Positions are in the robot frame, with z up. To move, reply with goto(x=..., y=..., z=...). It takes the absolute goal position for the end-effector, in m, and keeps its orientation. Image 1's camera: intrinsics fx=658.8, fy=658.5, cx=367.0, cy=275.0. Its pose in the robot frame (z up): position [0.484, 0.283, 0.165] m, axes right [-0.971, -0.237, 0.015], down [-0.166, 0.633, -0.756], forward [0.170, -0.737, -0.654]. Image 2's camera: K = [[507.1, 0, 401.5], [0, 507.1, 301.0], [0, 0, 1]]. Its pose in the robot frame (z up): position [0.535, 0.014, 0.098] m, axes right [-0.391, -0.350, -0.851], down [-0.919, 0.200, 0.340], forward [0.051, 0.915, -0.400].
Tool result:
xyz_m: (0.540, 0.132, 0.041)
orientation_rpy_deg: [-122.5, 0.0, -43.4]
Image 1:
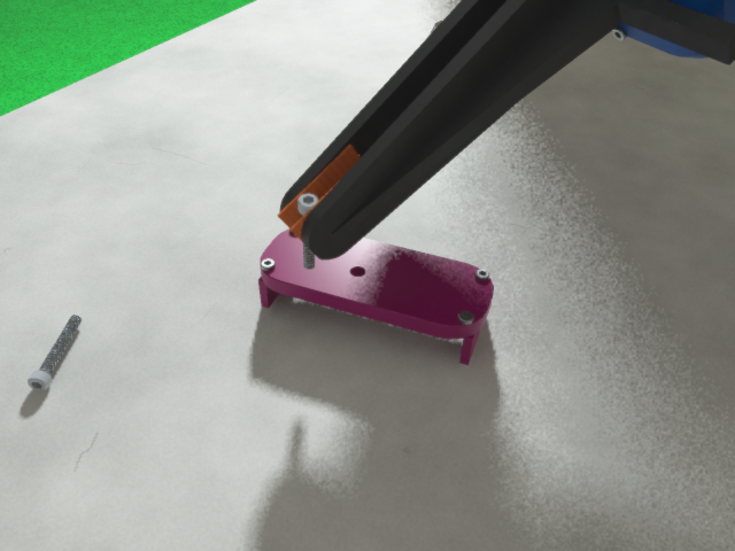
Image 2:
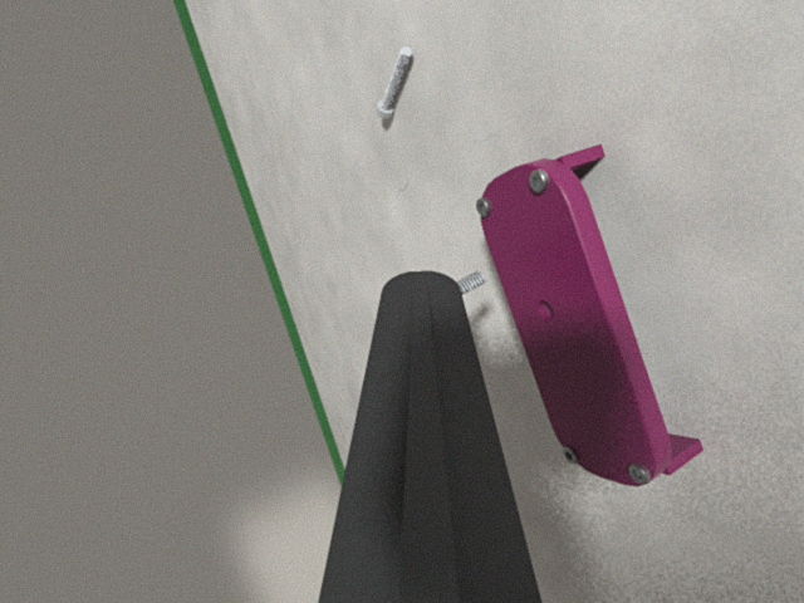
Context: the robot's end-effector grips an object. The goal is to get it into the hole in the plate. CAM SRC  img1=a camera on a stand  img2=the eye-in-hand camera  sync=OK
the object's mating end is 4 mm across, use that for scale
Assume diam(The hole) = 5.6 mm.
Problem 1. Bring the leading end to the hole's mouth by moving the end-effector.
goto(x=0.526, y=0.123, z=0.034)
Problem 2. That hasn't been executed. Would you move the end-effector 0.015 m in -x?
goto(x=0.525, y=0.132, z=0.041)
